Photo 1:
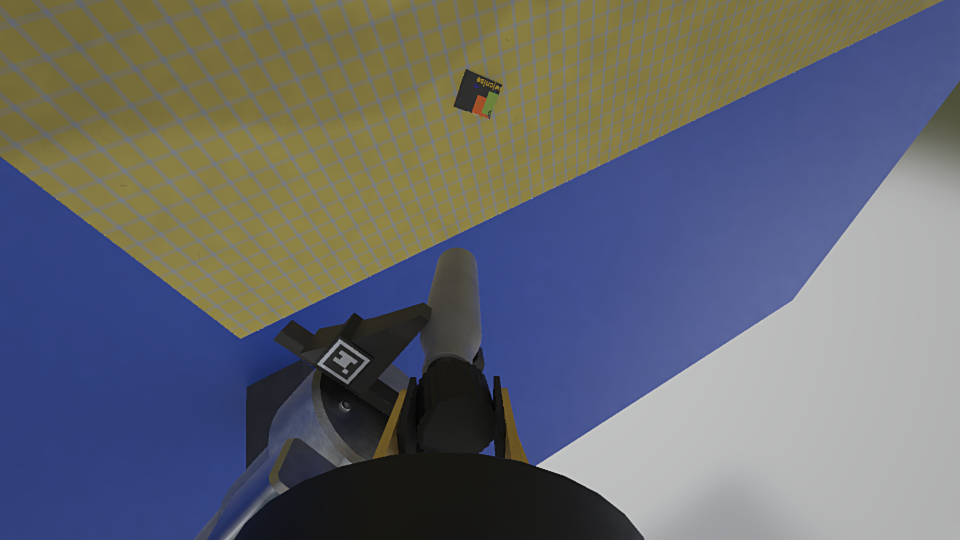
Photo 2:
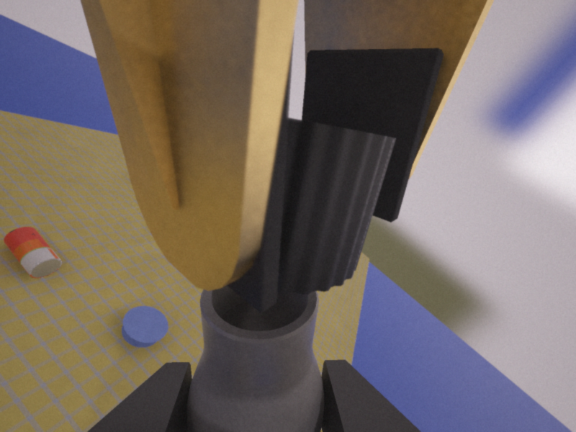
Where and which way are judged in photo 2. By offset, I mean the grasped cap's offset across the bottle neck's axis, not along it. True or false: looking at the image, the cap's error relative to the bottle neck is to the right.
True
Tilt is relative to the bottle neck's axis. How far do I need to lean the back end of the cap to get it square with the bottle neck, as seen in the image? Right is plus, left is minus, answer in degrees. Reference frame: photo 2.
-6.3°
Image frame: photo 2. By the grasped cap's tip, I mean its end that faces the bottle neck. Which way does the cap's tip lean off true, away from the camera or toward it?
Toward
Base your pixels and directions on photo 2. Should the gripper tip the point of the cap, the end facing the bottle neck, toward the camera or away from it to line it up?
Away from it
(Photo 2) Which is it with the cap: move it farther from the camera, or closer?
Move it closer to the camera, 1 mm.
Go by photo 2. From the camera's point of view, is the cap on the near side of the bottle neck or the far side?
The far side.
